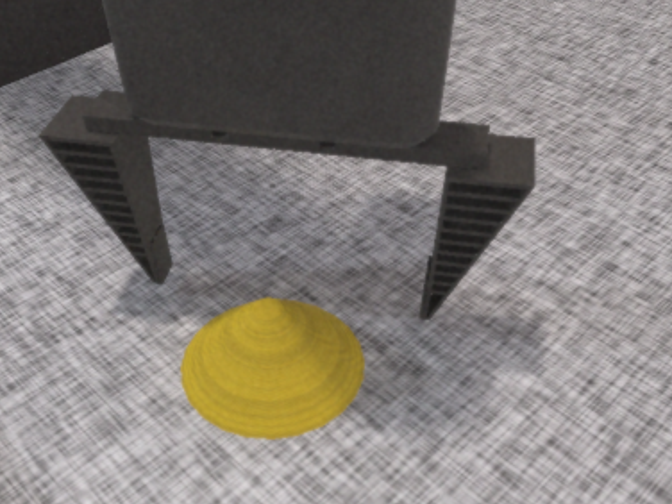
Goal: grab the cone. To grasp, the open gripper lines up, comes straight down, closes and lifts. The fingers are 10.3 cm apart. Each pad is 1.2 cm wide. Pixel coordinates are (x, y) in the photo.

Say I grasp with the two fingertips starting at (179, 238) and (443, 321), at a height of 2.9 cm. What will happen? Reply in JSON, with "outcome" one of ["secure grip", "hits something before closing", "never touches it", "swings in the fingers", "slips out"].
{"outcome": "never touches it"}
